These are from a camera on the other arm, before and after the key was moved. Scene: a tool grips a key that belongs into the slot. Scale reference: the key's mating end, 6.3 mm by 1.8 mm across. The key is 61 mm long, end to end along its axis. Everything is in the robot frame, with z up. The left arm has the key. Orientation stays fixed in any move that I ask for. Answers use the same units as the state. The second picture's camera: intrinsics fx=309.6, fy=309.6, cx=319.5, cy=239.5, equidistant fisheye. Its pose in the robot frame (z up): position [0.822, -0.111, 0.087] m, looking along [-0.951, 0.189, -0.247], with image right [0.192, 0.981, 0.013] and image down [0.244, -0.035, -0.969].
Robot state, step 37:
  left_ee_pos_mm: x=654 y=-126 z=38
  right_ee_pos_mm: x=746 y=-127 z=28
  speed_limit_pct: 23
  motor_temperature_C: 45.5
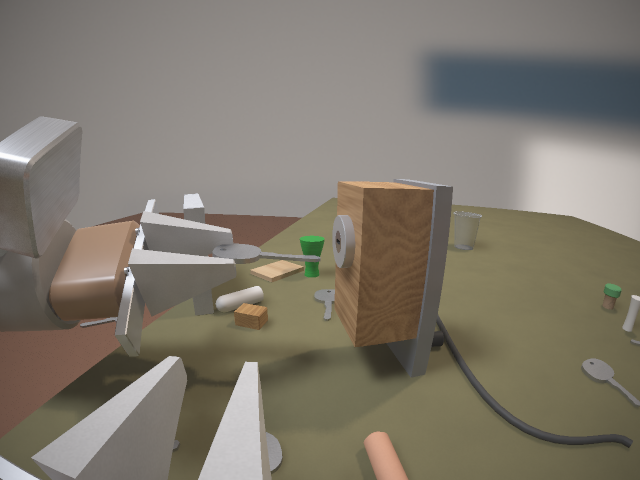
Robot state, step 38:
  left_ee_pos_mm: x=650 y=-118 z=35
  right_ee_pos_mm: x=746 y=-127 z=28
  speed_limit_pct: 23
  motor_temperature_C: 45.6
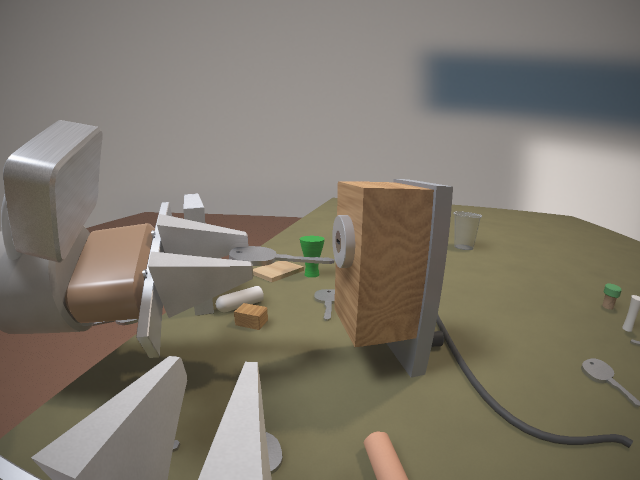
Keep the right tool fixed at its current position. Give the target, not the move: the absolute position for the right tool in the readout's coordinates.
x=746 y=-127 z=28
